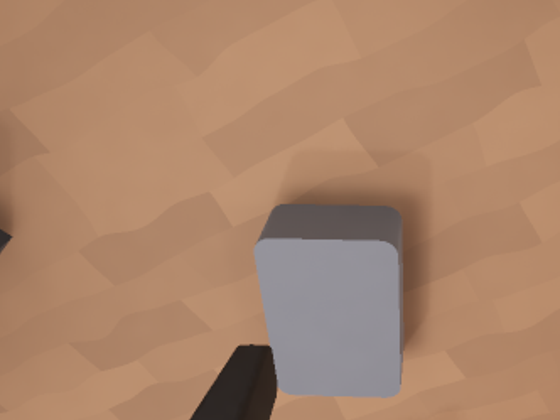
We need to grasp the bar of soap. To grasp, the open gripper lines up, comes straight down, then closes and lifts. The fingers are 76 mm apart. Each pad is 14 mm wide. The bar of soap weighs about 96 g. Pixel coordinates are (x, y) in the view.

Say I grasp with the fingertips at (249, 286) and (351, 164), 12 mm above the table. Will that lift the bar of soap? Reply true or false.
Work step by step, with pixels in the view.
Way in: clear.
The fingers overlap it by 14 mm from their tips.
They meet a corner or a slope.
That's too steep for friction to hold.
Answer: false
